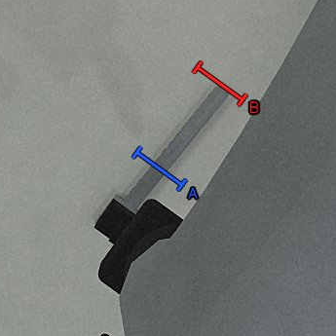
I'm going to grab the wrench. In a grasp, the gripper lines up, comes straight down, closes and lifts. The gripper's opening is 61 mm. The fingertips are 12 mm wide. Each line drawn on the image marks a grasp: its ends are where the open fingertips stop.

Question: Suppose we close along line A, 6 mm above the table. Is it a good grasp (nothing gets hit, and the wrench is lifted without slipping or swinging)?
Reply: Yes.
